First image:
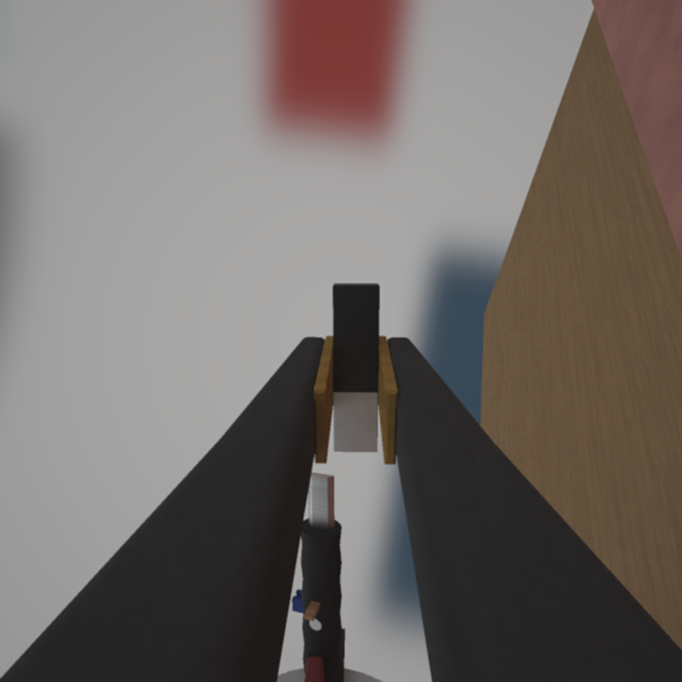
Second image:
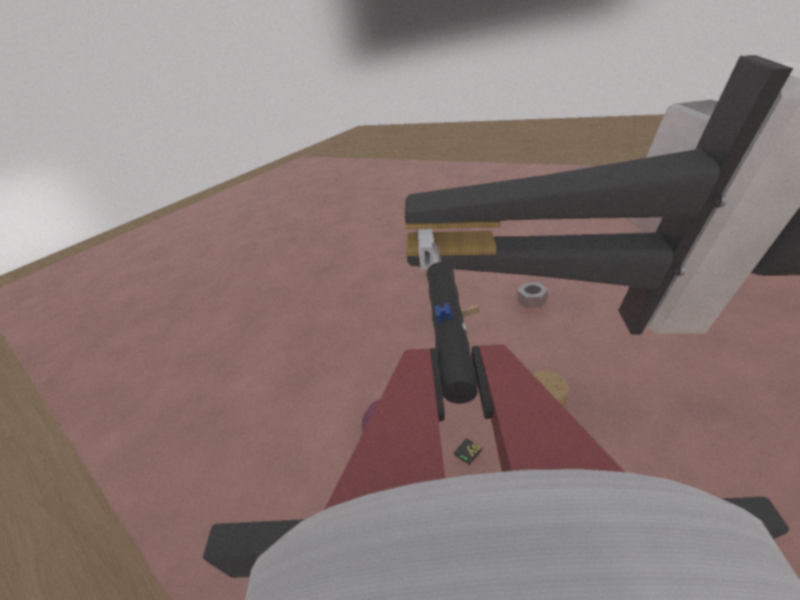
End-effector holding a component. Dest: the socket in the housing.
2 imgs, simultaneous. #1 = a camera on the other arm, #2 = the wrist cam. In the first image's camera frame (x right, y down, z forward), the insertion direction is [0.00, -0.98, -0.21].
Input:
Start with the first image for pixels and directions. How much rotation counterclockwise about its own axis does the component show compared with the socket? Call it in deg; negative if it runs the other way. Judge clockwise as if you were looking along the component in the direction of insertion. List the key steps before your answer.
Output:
Across its tip, its midline runs from [307, 472] to [333, 476]
Matched to the socket, that would run from [306, 474] to [333, 475]
So it's rolled about 16° counterclockwise
Answer: 16
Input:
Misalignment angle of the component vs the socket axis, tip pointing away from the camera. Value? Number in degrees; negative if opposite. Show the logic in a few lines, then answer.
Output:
Tip at [320, 474]
50 mm back along its center line: [322, 635]
If it were straight, that would be at [322, 635]
The difference has a component of 0.0 px closer to the camera
At about 2.77 px/mm, that's 0.0 / 2.77 = 0.0 mm
Its rear end leans asin(0.0 / 50) = 0° that way
Answer: 0
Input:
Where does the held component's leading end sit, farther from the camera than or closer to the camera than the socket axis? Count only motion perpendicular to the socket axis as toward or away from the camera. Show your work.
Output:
The first image: tip at [320, 474], socket at [355, 447]
The second image: tip at [436, 249], socket at [427, 258]
Let g be the gap along the axis, d the offset away from the first image's camera, and s the offset to the right in the first image
s ≈ -9.4 mm
In the first image it looks 7.2 mm out along the axis: 0.91 g - 0.41 d - 0.02 s = 7.2
In the second image it looks 3.6 mm across the axis (right is positive): -0.99 d - 0.14 s = 3.6
Solving: g = 6.7 mm, d = -2.3 mm
Answer: Closer
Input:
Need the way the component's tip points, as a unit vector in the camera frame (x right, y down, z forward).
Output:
[0.00, -0.98, -0.21]
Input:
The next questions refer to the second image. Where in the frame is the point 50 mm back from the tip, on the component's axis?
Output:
[453, 352]
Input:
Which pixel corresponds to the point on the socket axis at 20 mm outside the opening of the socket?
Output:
[432, 291]
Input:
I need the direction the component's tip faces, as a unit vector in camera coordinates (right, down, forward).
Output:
[-0.03, -0.68, 0.73]
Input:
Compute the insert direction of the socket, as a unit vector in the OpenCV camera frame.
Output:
[-0.03, -0.68, 0.73]
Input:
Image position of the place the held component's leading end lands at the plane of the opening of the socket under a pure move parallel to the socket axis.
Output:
[434, 239]
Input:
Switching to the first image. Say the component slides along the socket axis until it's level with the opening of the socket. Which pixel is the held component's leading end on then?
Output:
[319, 451]
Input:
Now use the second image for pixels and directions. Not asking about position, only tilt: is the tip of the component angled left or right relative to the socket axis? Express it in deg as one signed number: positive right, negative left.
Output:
0
